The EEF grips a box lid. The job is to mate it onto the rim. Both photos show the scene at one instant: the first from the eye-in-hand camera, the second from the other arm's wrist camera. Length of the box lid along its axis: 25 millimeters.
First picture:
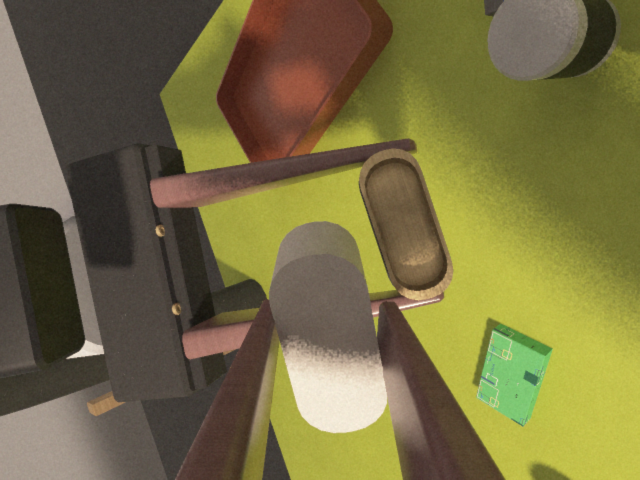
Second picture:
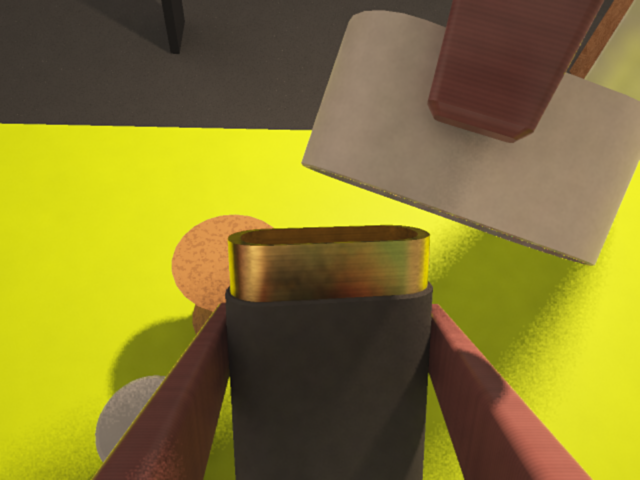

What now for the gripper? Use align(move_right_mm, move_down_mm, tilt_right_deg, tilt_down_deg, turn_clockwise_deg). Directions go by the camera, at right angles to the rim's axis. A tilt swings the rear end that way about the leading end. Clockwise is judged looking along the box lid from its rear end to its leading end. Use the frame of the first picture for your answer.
align(23.3, -24.2, -9, -18, -9)
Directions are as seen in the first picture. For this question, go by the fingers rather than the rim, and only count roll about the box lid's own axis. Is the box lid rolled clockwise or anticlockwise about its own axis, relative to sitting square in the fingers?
Anticlockwise
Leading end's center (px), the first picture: (328, 303)
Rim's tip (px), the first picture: (405, 224)
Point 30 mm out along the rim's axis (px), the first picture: (408, 225)
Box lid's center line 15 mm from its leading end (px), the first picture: (329, 329)
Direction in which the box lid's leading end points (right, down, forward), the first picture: [0.00, -0.35, 0.94]
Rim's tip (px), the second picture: (330, 234)
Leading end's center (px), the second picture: (441, 214)
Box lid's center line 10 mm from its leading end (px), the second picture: (462, 161)
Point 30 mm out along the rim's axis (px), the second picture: (329, 106)
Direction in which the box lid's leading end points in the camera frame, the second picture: [-0.33, 0.94, 0.11]
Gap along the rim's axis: 9.3 mm
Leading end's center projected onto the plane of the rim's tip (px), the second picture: (439, 264)
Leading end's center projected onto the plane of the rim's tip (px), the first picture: (332, 298)
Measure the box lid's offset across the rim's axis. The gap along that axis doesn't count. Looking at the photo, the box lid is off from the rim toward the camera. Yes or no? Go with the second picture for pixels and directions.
Yes
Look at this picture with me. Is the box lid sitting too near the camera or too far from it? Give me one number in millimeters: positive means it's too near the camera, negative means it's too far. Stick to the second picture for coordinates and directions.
+24.6 mm
